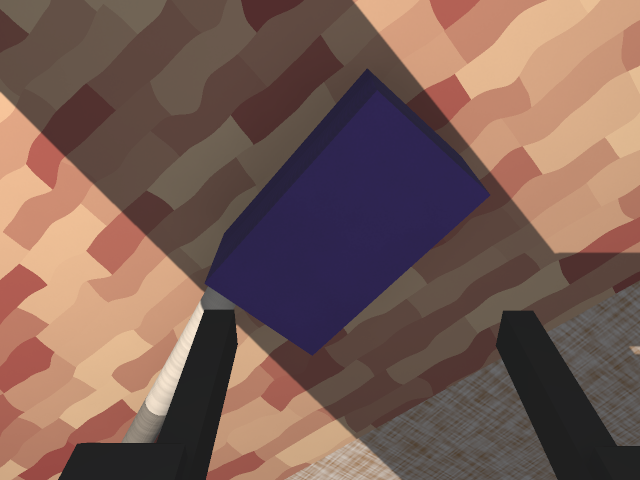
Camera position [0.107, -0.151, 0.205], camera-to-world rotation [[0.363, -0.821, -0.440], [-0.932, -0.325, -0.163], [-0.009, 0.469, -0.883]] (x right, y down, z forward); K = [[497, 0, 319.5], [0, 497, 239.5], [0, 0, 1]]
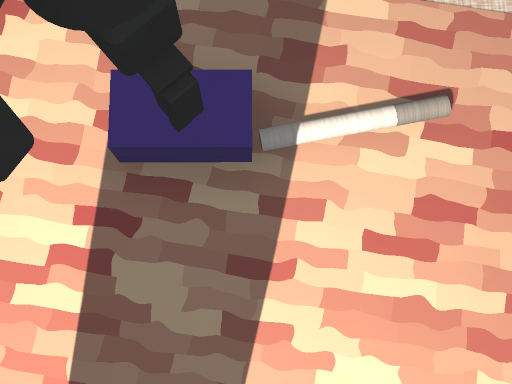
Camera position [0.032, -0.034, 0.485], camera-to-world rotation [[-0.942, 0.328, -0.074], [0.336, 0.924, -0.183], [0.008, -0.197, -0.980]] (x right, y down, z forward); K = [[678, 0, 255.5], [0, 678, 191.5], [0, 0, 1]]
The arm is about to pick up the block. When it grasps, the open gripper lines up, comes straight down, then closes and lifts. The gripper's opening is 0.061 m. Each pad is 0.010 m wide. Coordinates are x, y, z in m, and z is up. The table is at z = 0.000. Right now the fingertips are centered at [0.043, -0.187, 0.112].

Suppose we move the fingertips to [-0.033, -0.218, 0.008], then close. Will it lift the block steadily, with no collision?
No

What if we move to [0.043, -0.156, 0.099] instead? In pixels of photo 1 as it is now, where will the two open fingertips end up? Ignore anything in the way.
[125, 254] and [371, 255]

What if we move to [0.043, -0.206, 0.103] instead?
[314, 323] and [552, 324]
